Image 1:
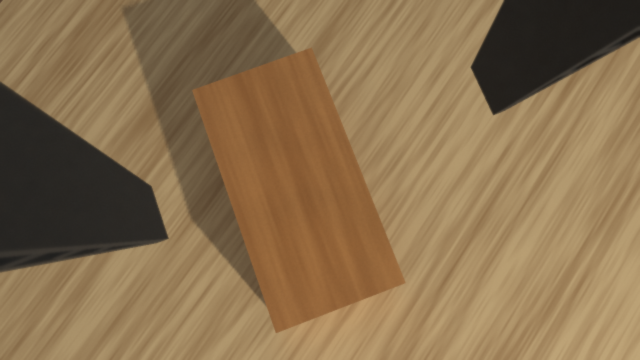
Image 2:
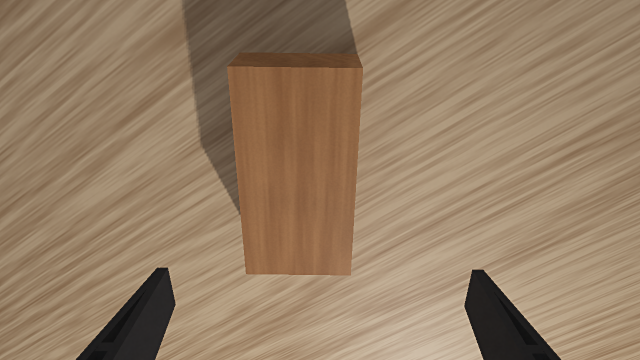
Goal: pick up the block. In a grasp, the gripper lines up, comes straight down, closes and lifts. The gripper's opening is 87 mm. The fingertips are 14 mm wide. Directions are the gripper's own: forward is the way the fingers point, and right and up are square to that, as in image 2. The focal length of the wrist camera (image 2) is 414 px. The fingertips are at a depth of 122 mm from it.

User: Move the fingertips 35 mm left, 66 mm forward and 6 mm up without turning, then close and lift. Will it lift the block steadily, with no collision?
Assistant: No.

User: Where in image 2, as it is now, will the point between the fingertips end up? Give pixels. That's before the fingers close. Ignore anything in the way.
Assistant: (238, 169)

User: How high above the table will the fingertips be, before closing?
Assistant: 14 mm

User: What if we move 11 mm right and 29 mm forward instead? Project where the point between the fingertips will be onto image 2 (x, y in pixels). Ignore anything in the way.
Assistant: (352, 231)

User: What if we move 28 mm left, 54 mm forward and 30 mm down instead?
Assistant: (257, 254)

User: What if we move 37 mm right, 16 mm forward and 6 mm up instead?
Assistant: (435, 238)
